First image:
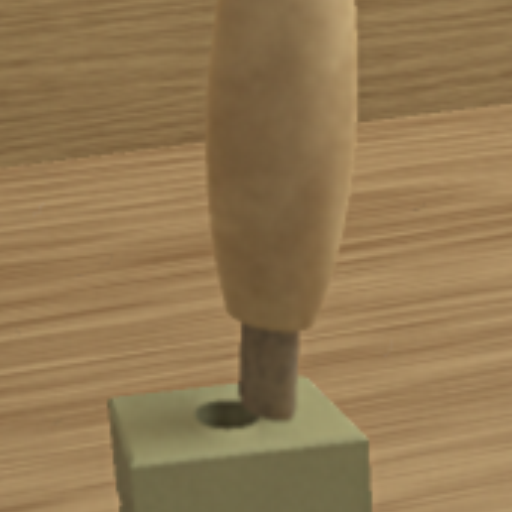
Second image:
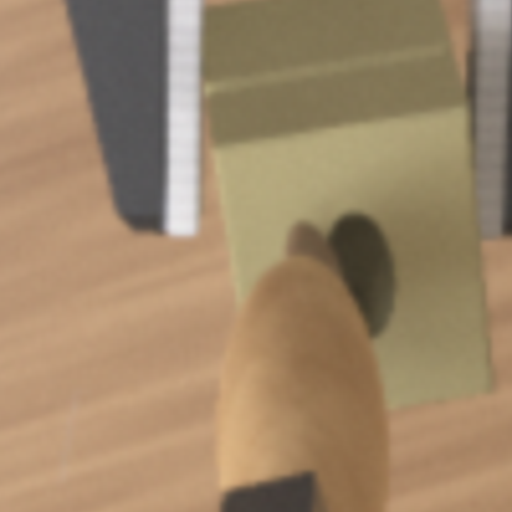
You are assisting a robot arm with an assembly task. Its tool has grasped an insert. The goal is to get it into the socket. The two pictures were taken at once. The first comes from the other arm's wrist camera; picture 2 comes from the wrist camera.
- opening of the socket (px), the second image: (359, 277)
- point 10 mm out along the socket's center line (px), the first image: (216, 291)
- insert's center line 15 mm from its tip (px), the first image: (274, 220)
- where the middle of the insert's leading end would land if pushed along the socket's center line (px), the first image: (266, 412)
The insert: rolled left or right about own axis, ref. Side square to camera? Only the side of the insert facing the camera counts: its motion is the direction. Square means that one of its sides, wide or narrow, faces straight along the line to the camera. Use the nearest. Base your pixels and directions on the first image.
right
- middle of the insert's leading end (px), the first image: (266, 406)
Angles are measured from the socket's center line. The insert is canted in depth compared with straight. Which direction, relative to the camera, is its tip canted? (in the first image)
Away from the camera
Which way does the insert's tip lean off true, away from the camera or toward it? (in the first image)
Away
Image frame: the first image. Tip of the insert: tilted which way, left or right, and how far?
7° to the left
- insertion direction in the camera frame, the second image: [-0.05, -0.67, 0.74]
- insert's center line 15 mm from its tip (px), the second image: (308, 380)
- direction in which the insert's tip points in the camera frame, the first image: [-0.04, 0.95, 0.32]
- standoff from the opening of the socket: 0.5 mm
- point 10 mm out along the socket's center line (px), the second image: (373, 351)
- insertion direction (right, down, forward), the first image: [0.08, 0.96, 0.27]
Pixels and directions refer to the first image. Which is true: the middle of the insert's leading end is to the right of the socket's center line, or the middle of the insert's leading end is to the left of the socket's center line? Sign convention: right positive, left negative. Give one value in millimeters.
3.2
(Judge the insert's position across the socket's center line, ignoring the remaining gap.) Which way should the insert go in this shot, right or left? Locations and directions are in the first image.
It should go left.
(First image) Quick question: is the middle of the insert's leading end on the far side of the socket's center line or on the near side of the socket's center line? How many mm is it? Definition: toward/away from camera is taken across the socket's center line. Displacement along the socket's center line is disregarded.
0.5 mm to the near side
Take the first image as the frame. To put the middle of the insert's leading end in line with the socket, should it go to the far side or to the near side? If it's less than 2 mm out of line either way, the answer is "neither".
neither
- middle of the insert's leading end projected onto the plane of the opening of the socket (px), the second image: (315, 273)
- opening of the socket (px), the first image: (227, 414)
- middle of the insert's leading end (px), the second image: (315, 276)
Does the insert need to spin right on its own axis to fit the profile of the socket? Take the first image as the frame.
no
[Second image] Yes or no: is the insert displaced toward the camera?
Yes
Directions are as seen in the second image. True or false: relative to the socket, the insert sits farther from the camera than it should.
False
